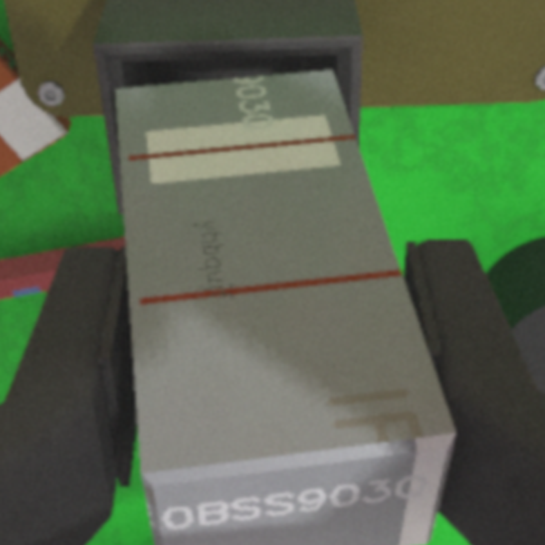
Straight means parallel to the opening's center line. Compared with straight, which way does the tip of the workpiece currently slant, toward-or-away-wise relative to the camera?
Toward the camera
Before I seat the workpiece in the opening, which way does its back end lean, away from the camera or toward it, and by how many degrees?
Away from the camera, by 8.3 degrees.
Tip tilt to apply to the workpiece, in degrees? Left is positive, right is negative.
-8.2°
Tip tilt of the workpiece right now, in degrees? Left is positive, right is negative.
+8.2°
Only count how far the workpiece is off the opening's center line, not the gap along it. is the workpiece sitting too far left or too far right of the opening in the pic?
too far left
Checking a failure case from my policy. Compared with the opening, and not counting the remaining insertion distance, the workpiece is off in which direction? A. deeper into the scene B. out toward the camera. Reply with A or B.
B
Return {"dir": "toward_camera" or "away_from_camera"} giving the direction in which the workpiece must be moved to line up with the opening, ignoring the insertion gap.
{"dir": "away_from_camera"}
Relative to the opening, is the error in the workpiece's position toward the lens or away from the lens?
Toward the lens
